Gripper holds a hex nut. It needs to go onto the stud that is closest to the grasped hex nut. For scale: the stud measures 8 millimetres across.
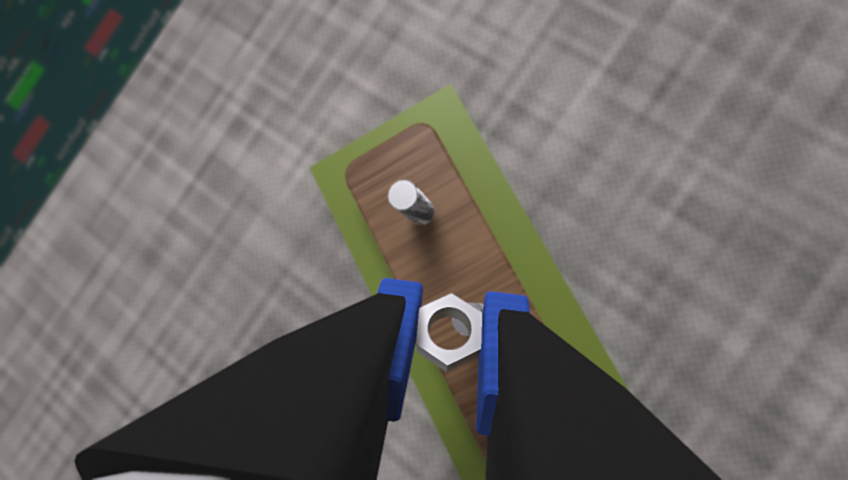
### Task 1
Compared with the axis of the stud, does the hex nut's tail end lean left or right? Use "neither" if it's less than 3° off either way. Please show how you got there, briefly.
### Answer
Leading end at (448, 337)
10 mm back along its center line: (450, 323)
If it were straight, that would be at (440, 340)
The difference has a component of 9.0 px right
At about 5.11 px/mm, that's 9.0 / 5.11 = 1.8 mm
Its tail end leans asin(1.8 / 10) = 10° that way, so its leading end points left
Answer: Right
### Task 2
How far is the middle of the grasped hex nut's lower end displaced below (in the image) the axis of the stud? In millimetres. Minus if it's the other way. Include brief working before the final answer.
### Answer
Leading end at (448, 337), stud at (468, 319)
Gap along the axis ≈ 11.7 mm
Pushed straight on, it lands at (455, 334)
Its miss has a component of 14.5 px down in the image
Scale that way ≈ 4.3 px/mm
Offset = 14.5 / 4.3 = 3.4 mm
Answer: 3.4
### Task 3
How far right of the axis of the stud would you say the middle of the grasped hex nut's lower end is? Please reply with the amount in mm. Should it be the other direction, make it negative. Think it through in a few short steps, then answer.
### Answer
Leading end at (448, 337), stud at (468, 319)
Gap along the axis ≈ 11.7 mm
Pushed straight on, it lands at (455, 334)
Its miss has a component of 12.5 px left
Scale that way ≈ 4.22 px/mm
Offset = 12.5 / 4.22 = 3.0 mm
Answer: -3.0
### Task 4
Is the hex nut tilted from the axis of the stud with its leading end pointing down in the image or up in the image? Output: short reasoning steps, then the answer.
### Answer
Leading end at (448, 337)
10 mm back along its center line: (450, 323)
If it were straight, that would be at (440, 340)
The difference has a component of 17.4 px up in the image
At about 5.25 px/mm, that's 17.4 / 5.25 = 3.3 mm
Its tail end leans asin(3.3 / 10) = 19° that way, so its leading end points down in the image
Answer: Down
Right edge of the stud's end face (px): (484, 319)
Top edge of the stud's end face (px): (467, 303)
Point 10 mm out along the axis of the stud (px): (463, 321)
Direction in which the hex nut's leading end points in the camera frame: [0.01, 0.45, 0.89]
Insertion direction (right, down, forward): [0.20, 0.12, 0.97]
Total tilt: 22°
